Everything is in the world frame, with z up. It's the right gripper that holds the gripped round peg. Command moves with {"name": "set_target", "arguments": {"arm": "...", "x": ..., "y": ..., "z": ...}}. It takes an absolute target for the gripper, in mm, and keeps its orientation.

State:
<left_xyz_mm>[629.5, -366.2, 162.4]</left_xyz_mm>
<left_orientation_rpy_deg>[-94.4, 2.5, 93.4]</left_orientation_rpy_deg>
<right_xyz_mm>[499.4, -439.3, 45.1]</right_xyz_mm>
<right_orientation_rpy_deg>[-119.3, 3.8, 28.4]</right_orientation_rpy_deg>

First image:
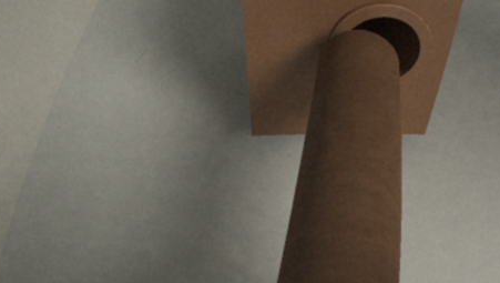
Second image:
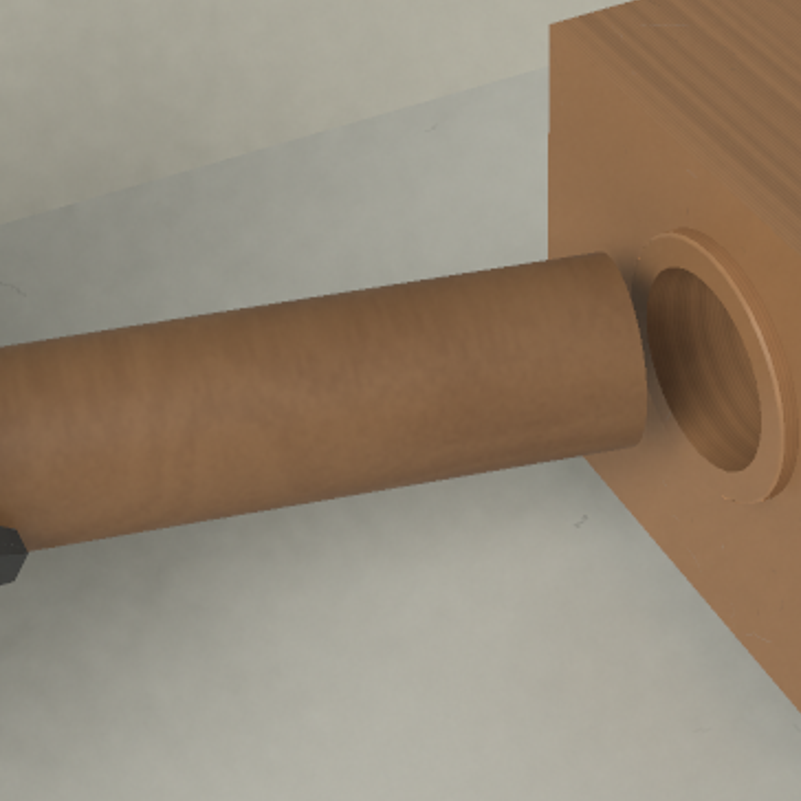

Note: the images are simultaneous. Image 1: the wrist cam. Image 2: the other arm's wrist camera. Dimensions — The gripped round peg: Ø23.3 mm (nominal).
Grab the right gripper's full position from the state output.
[499.4, -439.3, 45.1]
